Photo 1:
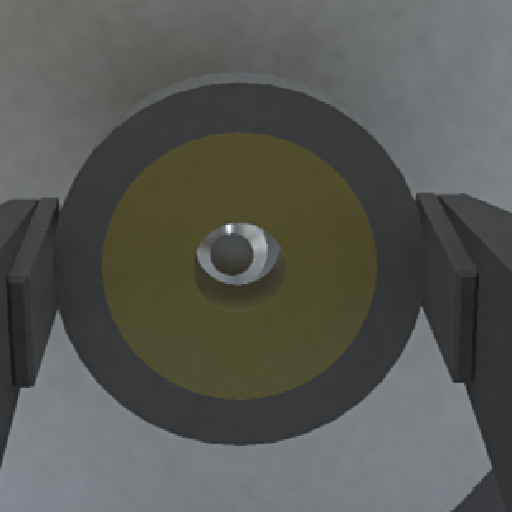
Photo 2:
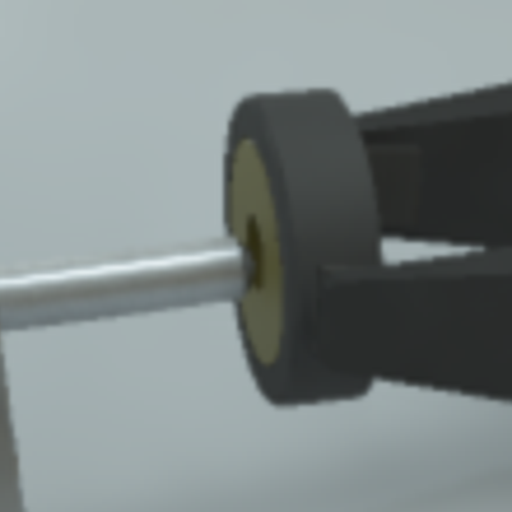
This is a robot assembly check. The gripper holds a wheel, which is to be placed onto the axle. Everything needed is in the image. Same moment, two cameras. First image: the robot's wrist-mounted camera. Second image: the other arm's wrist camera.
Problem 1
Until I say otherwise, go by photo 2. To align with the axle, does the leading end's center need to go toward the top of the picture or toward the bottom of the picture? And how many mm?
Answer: down, 2 mm
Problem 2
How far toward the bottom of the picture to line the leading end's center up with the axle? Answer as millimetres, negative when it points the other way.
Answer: 2
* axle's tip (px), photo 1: x=232, y=254
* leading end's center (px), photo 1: x=237, y=243
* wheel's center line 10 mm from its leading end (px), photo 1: x=239, y=264
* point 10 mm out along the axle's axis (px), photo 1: x=233, y=272
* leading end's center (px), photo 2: x=255, y=252
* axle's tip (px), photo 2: x=249, y=266
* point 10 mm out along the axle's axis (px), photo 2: x=324, y=255
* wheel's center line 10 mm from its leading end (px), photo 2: x=329, y=244
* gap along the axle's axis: 1 mm
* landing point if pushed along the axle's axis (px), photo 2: x=247, y=253
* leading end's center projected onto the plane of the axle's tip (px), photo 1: x=237, y=241
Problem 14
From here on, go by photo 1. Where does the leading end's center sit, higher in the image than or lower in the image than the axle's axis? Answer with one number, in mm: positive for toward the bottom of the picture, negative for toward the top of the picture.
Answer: -2
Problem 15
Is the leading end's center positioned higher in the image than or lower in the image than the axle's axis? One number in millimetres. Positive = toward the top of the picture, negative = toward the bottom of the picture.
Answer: 2
